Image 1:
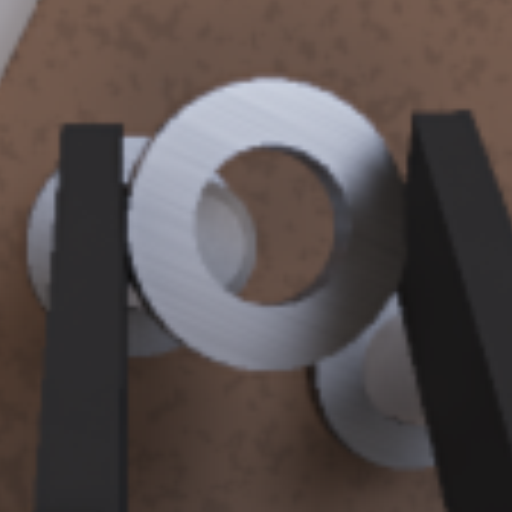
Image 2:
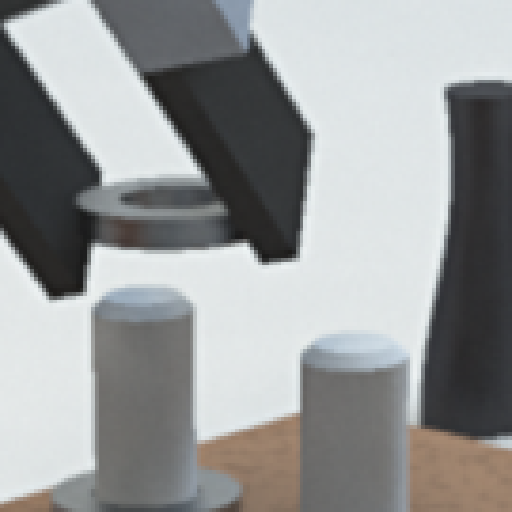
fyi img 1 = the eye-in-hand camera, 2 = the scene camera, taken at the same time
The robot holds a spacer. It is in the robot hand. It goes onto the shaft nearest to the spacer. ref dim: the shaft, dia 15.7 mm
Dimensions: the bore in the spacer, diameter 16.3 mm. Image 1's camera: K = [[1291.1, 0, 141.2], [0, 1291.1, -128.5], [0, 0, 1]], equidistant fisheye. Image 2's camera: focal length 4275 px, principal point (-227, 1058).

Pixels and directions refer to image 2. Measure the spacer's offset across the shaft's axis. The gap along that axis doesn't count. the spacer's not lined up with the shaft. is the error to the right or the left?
to the right

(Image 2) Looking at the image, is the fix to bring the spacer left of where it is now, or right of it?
The fix is to bring it left.

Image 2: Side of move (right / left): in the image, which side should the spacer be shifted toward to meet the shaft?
Left
